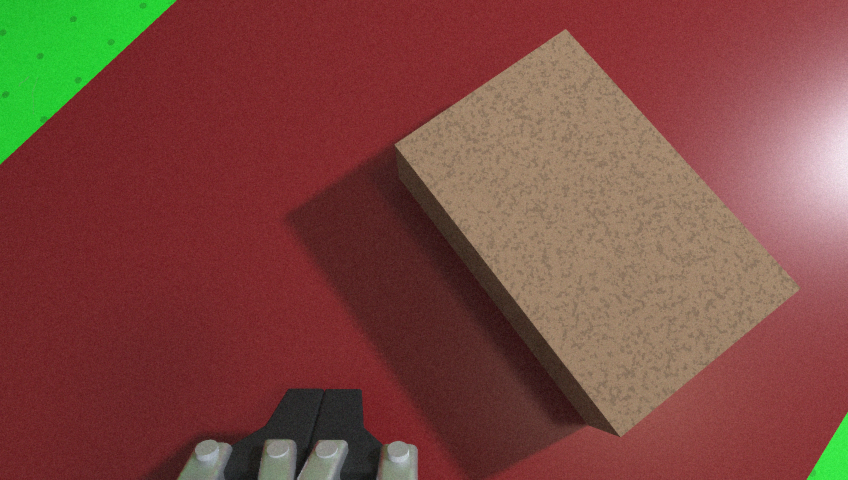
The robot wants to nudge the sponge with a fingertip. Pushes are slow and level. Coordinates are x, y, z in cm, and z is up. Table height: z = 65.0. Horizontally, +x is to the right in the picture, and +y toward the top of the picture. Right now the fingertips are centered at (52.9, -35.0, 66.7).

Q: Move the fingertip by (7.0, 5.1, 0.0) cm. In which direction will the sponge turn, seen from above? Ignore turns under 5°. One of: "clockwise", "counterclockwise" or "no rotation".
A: no rotation

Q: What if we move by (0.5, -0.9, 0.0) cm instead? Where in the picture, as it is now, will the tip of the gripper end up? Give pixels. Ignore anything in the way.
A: (343, 448)

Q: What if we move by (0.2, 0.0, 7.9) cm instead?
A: (220, 472)
